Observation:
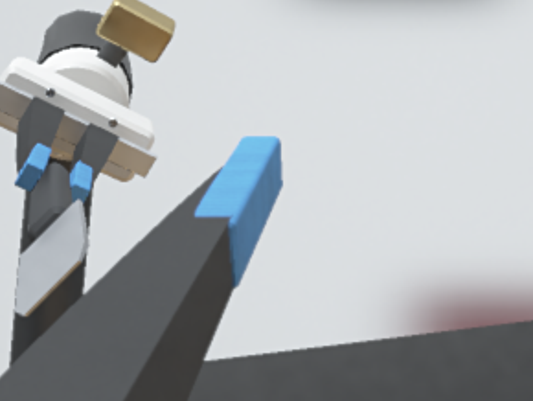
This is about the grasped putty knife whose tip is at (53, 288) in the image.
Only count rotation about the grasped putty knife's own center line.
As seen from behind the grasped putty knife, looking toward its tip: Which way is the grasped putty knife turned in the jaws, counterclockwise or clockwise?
Counterclockwise
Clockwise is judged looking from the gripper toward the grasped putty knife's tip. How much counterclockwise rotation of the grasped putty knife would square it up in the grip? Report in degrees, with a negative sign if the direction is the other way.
-16
